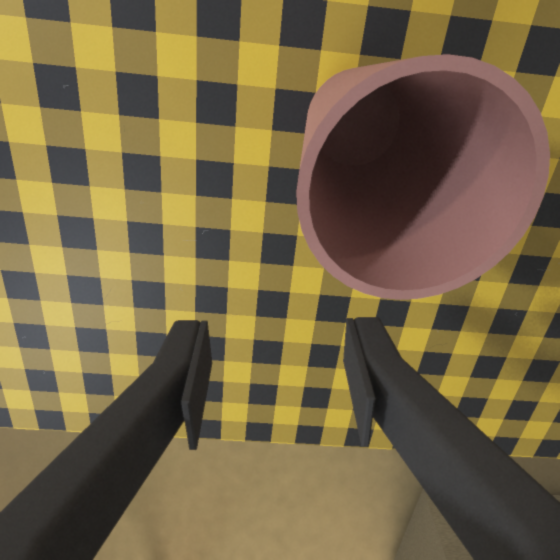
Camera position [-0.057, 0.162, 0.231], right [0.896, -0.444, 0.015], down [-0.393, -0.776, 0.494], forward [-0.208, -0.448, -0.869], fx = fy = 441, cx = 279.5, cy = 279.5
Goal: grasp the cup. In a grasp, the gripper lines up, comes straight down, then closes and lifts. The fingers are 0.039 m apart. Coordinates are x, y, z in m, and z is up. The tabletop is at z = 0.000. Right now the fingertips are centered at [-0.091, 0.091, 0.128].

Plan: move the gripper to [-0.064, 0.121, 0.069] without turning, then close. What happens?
It's held firmly, and lifts cleanly.

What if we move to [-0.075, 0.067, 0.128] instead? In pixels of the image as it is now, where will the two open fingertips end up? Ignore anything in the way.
[295, 378] and [421, 376]

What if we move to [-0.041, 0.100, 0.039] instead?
[325, 158] and [415, 157]

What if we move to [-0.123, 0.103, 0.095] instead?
[127, 292] and [236, 290]

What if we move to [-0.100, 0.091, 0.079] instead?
[207, 272] and [306, 271]

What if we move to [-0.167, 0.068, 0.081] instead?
[102, 376] and [190, 374]

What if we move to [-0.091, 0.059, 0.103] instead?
[262, 362] and [367, 360]

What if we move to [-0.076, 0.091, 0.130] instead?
[256, 324] and [396, 321]

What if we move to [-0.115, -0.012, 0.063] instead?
[285, 421] and [358, 420]
